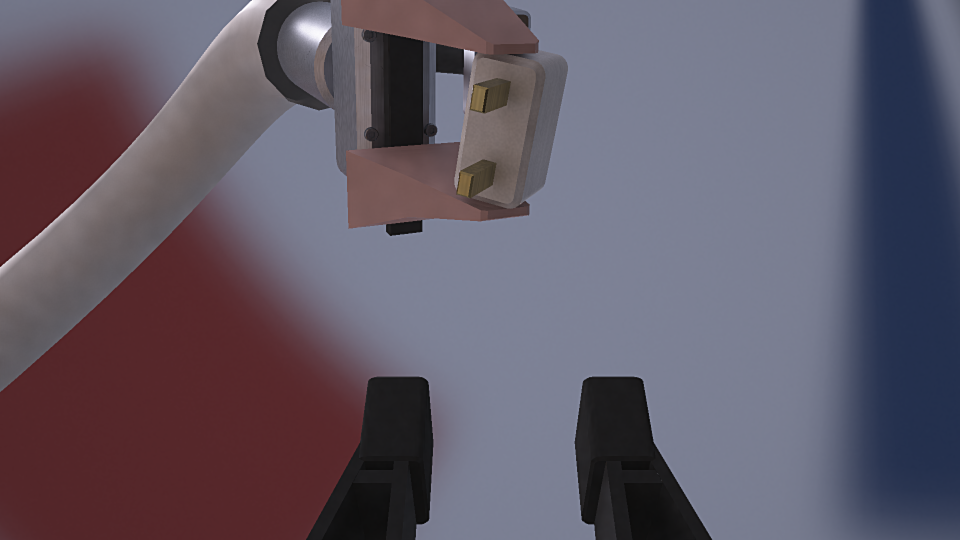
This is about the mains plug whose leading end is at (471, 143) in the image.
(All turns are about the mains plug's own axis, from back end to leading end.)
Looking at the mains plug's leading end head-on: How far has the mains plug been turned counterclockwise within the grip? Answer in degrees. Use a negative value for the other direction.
-7.5
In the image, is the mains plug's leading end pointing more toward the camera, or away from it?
Toward
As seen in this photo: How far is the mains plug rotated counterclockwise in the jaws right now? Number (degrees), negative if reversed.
-7.5
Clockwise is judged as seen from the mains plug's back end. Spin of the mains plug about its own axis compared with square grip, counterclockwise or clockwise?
Counterclockwise
